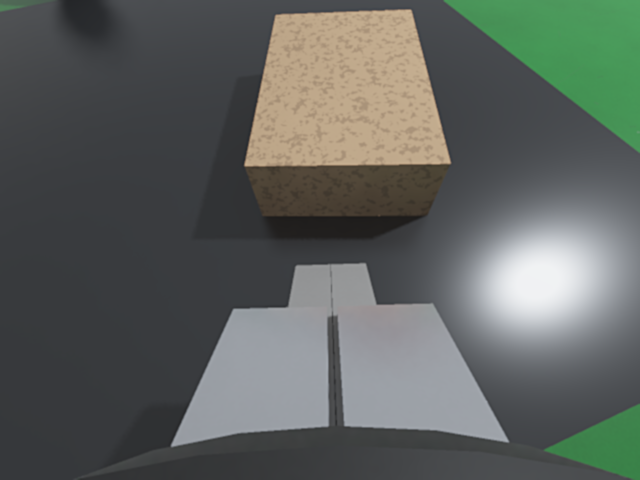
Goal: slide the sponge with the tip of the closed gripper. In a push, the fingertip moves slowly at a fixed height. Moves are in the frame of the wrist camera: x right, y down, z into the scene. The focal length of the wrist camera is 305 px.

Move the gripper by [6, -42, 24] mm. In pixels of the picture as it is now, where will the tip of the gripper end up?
[345, 166]

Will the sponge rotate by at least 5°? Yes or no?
No

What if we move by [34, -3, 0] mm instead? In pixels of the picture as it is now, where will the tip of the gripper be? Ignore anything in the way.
[440, 272]

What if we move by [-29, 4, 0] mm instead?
[238, 295]

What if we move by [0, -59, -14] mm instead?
[333, 66]

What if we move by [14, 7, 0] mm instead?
[375, 305]
